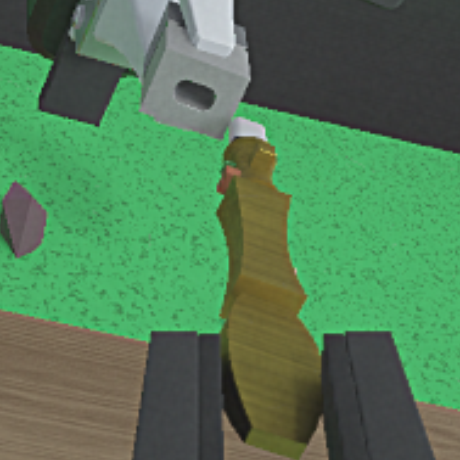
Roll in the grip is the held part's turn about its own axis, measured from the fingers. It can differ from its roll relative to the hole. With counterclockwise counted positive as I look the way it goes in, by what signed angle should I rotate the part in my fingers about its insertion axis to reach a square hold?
22.2°
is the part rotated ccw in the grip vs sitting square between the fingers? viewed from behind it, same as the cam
no
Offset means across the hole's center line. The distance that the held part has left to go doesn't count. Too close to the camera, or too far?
Too far.
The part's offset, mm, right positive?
8.3 mm
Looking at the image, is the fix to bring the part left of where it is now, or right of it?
The fix is to bring it left.
